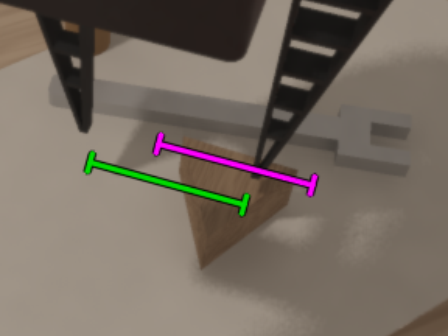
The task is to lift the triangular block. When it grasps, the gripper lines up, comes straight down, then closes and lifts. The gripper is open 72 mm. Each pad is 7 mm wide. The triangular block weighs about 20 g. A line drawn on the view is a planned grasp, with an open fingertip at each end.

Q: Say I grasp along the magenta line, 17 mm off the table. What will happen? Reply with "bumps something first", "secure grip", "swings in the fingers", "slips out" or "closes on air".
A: secure grip
